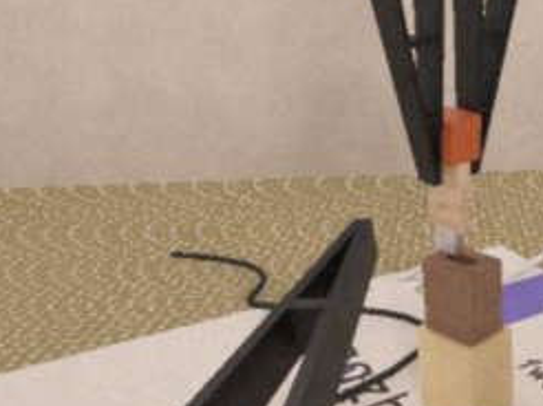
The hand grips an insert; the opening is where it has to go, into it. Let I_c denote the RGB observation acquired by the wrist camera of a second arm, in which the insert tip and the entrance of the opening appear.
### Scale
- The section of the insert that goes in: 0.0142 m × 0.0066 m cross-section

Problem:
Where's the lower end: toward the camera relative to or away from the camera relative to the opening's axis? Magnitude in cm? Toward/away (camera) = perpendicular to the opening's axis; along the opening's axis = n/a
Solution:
Can't tell exactly from this view: probably between 0.2 cm toward and 0.9 cm away. I'd look again from closer, or from another side.
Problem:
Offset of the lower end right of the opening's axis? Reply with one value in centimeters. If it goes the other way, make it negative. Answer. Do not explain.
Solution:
-0.5
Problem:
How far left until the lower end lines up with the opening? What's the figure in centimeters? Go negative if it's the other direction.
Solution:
-0.5
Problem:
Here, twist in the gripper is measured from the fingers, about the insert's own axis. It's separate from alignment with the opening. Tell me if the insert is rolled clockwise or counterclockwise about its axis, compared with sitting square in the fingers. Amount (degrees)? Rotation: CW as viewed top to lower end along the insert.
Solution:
Hard to tell from this view: somewhere between 15.0° clockwise and 18.0° counterclockwise. I'd look again from closer, or from another side.
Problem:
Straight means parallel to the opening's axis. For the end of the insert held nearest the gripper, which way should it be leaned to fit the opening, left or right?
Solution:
left
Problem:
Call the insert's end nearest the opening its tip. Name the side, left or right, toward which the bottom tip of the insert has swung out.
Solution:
left
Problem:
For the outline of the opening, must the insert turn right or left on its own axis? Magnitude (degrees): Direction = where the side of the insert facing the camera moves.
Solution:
Unclear from this view: probably between 9.0° left and 23.0° right. A closer look or another angle would help.
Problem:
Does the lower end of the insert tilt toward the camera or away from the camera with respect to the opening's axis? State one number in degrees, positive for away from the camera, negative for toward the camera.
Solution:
+4.1
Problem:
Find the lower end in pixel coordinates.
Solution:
[449, 249]
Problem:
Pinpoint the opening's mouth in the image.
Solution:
[461, 258]
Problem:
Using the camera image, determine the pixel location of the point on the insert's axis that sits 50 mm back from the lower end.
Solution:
[449, 141]
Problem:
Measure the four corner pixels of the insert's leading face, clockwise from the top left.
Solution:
[433, 246], [443, 242], [465, 251], [455, 256]
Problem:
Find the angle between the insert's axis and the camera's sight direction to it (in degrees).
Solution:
63.4°
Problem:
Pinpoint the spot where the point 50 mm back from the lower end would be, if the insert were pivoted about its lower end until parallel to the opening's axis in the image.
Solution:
[444, 138]
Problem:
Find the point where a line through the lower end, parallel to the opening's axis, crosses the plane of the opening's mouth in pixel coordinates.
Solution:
[449, 254]
